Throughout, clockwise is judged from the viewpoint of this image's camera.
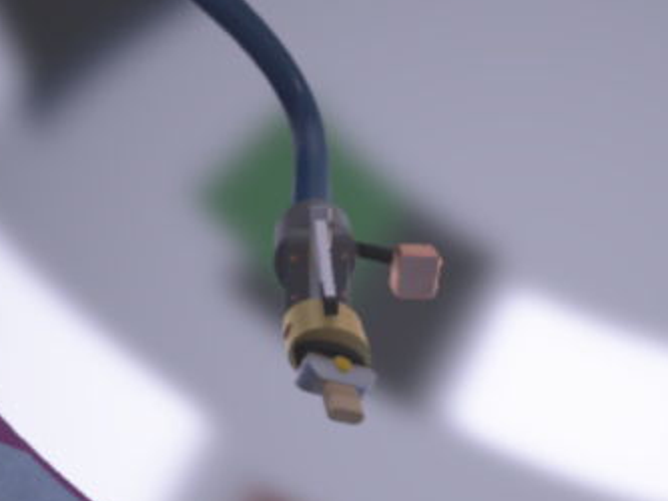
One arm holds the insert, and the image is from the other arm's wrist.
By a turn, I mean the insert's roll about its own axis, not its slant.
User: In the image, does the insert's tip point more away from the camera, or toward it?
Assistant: toward

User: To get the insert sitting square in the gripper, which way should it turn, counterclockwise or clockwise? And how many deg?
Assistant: counterclockwise, 26.0°

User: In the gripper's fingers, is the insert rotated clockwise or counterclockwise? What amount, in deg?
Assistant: clockwise, 26.0°
